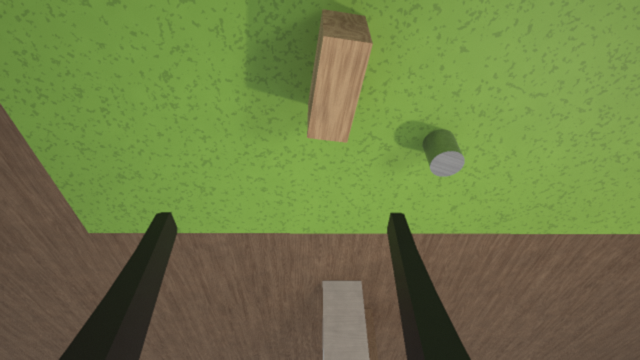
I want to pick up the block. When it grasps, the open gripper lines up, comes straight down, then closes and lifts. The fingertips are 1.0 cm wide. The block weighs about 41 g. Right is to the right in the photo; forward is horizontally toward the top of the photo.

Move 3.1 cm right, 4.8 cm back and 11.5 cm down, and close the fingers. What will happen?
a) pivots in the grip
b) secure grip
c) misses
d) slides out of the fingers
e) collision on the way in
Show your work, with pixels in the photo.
Open fingertips: [291, 131] and [401, 132]
Their height above the table: 3.3 cm
Way in: clear.
The fingers overlap it by 0.7 cm from their tips.
Width at the pads: 2.6 cm
Once gripped, the pads press on it head-on.
Weight: about 41 g
Center of mass: [335, 78], 3.1 cm horizontally from the middle of where it's gripped
The pads can hold that.
Answer: b

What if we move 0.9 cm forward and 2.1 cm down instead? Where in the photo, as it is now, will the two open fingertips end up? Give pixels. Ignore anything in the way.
[183, 158] and [383, 158]

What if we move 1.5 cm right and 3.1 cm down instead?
[233, 160] and [414, 160]

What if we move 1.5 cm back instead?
[185, 246] and [383, 246]

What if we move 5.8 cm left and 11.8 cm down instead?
[130, 60] and [257, 60]

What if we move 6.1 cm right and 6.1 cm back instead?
[345, 306] and [503, 306]

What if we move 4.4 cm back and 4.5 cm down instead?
[222, 207] and [364, 207]

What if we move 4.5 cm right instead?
[308, 219] and [521, 219]
